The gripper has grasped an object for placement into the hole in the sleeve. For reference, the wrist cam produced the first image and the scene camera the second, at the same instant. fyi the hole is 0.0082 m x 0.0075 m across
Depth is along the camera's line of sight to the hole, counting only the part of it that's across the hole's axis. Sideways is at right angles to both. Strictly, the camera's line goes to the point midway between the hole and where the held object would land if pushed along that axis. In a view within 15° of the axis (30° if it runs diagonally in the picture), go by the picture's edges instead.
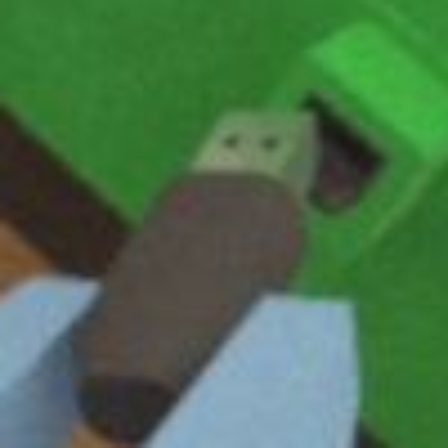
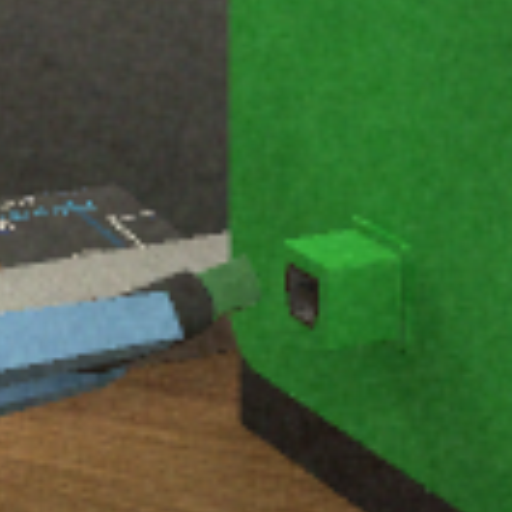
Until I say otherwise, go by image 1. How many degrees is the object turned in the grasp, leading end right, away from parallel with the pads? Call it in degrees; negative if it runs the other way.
-3.4
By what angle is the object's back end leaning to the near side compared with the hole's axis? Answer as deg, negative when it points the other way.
0.2
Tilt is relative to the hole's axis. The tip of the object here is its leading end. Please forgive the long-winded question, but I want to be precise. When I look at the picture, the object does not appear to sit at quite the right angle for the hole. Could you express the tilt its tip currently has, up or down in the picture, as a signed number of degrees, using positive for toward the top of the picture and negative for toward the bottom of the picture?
+14.9°
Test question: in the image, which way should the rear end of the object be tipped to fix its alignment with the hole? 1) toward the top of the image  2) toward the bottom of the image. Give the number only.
1
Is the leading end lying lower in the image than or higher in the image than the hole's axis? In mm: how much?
Higher, 3.5 mm
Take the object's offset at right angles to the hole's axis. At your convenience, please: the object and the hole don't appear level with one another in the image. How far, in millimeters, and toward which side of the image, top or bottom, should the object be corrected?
Toward the bottom, 3.5 mm
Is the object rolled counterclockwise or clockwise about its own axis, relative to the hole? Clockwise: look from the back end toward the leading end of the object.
Counterclockwise
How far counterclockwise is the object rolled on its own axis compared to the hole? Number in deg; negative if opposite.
37.3
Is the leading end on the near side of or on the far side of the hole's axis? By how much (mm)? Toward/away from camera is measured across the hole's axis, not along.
Near side, 2.0 mm
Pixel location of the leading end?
(276, 146)
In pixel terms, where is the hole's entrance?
(325, 159)
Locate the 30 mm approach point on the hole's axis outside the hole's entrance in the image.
(164, 278)
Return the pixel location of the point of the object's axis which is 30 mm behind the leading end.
(162, 352)
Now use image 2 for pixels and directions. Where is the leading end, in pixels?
(243, 282)
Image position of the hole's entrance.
(302, 296)
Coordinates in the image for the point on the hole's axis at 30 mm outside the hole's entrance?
(134, 324)
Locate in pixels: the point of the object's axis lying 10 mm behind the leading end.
(197, 300)
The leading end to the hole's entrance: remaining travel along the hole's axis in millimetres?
9.0 mm
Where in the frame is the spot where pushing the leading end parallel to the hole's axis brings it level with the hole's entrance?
(293, 273)
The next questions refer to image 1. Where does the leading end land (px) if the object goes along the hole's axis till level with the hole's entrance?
(319, 117)
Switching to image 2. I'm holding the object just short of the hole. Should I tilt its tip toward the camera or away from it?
Toward the camera.
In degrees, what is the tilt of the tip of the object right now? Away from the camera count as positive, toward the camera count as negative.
+11.5°
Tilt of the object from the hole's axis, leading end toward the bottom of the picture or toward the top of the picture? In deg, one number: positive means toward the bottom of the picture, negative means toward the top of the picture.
-9.6
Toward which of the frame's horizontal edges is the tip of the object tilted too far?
Toward the top edge
